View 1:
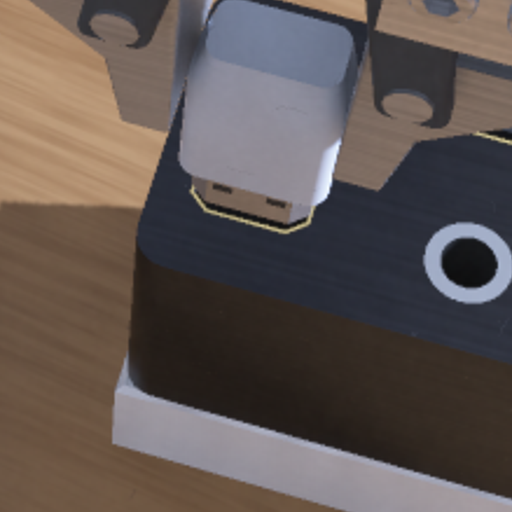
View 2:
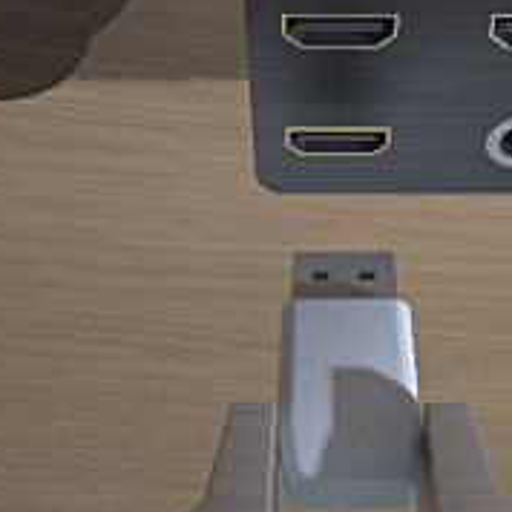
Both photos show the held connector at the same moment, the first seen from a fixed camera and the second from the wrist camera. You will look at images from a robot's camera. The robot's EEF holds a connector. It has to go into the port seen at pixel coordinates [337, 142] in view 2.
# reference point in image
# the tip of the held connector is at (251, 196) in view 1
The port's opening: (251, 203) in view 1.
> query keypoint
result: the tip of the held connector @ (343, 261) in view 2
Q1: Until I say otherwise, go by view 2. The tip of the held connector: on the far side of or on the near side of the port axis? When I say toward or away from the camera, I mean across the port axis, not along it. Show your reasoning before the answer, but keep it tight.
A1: View 2: tip at (343, 261), port at (337, 142)
View 1: tip at (251, 196), port at (251, 203)
Let g be the gap along the axis, d the offset away from view 2's camera, and s the offset to the right in view 2
s ≈ 0.4 mm
In view 2 it looks 16.7 mm out along the axis: 0.71 g + 0.71 d = 16.7
In view 1 it looks 0.7 mm out along the axis: 0.47 g - 0.88 d - 0.06 s = 0.7
Solving: g = 15.9 mm, d = 7.7 mm
=> far side
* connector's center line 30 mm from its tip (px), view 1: (277, 55)
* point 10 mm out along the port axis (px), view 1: (258, 163)
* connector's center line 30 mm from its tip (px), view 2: (349, 474)
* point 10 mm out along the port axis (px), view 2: (338, 192)
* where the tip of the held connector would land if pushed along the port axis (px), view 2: (340, 177)
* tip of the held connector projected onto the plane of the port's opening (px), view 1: (239, 257)
